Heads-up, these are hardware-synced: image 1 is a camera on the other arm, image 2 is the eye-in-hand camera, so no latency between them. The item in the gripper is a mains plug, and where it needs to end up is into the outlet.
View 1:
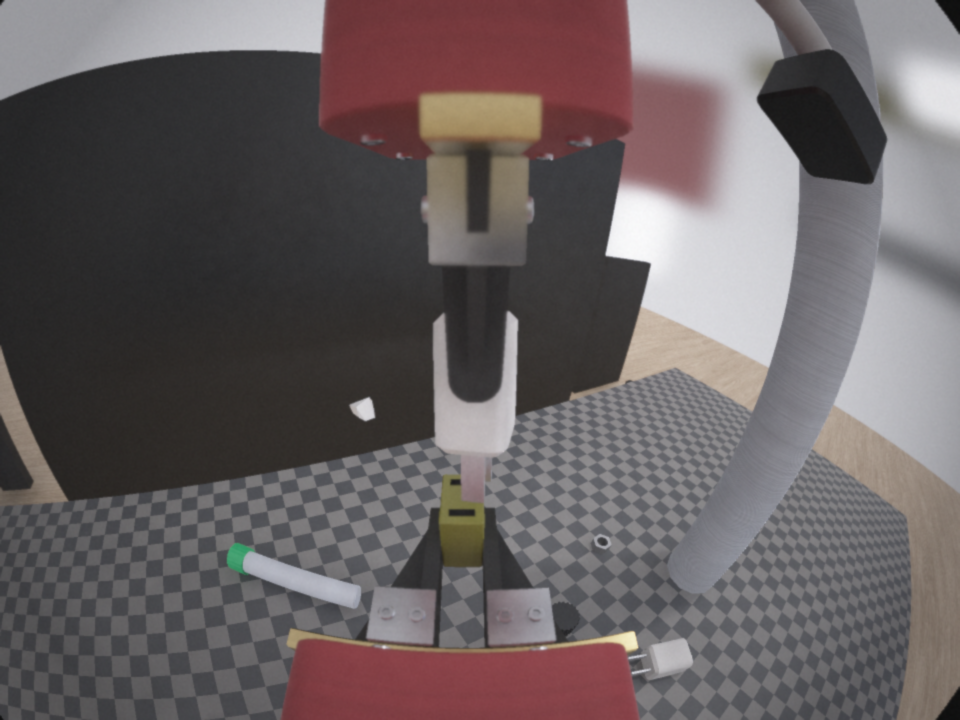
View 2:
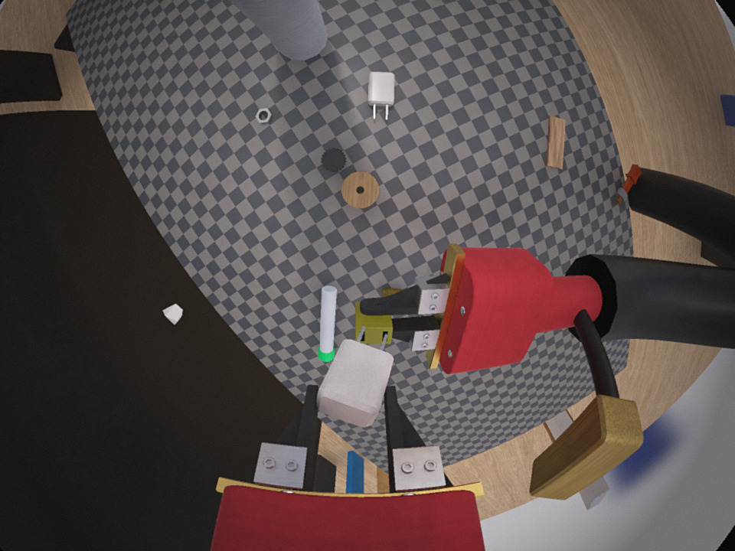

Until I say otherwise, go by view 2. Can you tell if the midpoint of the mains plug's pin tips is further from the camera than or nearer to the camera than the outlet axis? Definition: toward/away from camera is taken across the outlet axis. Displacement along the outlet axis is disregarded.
nearer

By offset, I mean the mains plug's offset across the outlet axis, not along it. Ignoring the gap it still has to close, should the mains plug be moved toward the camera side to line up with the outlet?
No
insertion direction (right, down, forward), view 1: [0.00, 0.90, 0.44]

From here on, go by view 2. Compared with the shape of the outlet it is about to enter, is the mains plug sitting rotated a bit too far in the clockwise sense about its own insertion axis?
Yes

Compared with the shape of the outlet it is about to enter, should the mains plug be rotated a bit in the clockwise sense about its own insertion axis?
No
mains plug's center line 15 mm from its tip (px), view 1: [477, 444]

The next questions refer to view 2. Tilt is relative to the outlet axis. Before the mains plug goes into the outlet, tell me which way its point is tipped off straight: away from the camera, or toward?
Away

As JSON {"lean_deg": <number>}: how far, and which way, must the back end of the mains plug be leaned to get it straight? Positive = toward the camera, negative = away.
{"lean_deg": -2}
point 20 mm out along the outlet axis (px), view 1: [461, 446]
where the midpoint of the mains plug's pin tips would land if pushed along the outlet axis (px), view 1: [477, 496]
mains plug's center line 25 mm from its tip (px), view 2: [361, 367]
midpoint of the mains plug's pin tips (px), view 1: [477, 490]

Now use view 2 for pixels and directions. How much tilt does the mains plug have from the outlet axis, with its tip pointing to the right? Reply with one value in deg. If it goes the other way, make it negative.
16

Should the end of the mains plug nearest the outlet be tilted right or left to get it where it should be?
left

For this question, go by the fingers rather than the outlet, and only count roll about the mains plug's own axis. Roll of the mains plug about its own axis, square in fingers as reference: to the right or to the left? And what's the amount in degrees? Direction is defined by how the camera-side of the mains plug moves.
12° right
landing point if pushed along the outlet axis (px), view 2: [373, 330]
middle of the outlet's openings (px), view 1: [462, 496]
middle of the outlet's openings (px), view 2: [373, 336]

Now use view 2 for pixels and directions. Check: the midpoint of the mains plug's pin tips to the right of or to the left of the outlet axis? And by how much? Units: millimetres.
0 mm

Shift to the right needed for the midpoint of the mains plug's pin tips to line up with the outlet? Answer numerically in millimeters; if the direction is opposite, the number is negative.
0

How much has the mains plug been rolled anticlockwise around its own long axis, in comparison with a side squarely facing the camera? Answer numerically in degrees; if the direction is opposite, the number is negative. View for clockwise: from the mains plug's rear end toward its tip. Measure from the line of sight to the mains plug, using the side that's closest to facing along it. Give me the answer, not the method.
0
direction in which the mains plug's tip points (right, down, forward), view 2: [0.28, -0.49, 0.83]
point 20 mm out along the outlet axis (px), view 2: [375, 363]
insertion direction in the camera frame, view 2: [0.00, -0.52, 0.86]
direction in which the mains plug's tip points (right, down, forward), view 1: [0.00, 0.98, 0.17]
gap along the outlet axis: 3 mm
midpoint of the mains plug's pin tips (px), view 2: [374, 334]

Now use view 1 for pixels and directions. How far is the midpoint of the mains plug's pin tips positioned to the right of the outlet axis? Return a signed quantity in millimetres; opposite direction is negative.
4

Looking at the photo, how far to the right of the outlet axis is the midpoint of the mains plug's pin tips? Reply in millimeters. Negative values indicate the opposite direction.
4
